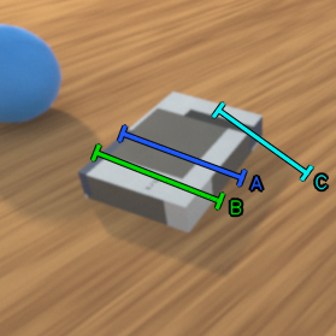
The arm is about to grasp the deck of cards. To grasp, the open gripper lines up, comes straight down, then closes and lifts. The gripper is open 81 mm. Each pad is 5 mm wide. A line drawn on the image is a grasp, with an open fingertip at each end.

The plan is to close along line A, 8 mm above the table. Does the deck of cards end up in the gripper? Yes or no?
Yes
